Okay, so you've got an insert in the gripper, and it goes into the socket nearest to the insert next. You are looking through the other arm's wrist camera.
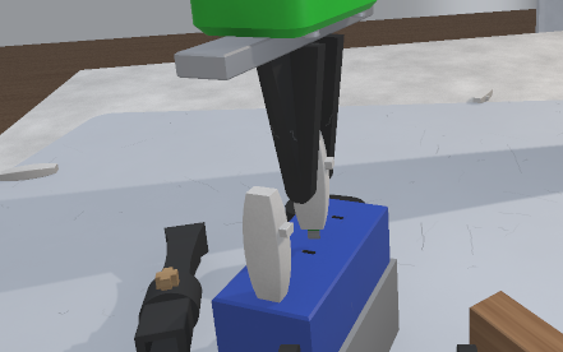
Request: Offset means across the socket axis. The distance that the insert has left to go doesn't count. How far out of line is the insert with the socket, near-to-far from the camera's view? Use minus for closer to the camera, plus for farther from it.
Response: +3 mm
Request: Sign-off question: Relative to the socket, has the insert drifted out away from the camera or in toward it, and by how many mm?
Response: Out away from the camera, 3 mm
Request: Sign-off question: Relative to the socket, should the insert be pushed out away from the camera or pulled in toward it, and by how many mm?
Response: In toward the camera, 3 mm
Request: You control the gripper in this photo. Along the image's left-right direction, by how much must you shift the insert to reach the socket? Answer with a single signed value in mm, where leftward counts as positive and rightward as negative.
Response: +2 mm
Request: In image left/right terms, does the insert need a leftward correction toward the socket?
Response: Yes
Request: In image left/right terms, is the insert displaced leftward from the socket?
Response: No
